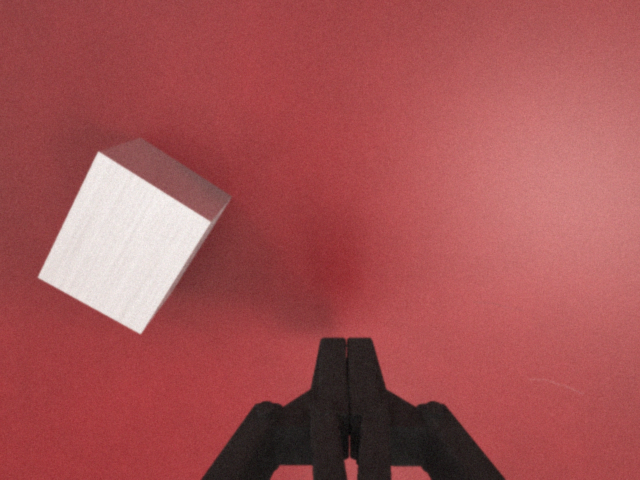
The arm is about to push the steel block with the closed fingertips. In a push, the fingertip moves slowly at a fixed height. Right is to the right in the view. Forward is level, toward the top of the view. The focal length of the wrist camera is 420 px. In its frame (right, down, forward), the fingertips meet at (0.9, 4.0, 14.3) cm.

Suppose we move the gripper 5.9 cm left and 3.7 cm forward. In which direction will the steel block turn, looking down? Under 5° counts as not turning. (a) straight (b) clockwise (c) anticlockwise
a

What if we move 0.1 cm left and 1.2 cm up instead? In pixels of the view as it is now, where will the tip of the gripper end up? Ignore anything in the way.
(344, 380)
